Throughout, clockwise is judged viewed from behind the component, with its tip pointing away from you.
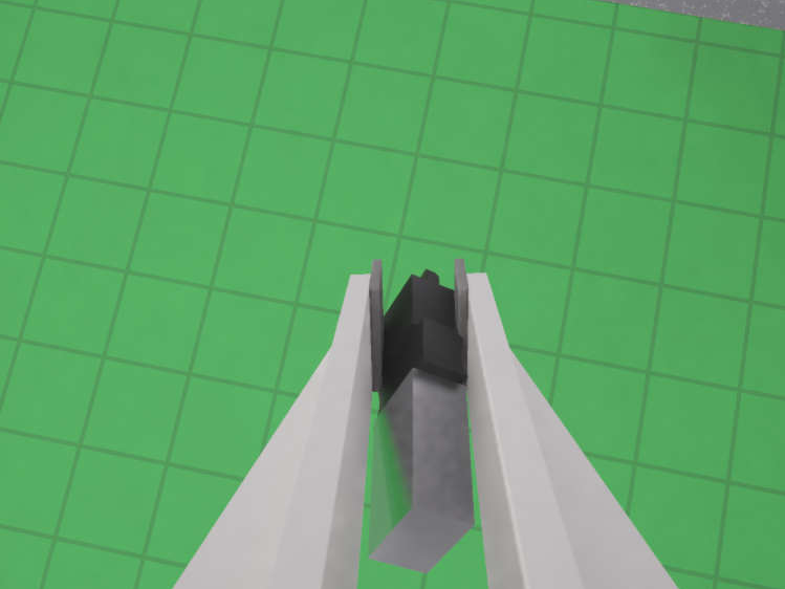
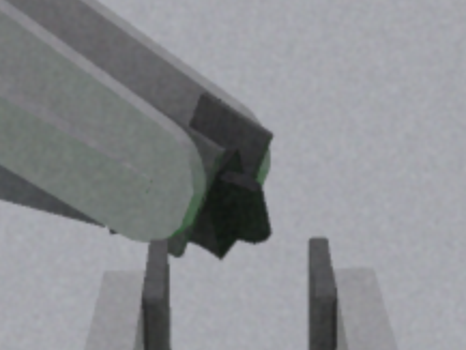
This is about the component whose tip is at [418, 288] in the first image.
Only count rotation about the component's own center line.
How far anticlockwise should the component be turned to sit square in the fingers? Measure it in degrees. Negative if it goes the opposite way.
27
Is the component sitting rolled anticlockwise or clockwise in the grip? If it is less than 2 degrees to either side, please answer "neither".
clockwise
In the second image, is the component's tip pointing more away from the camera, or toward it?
toward
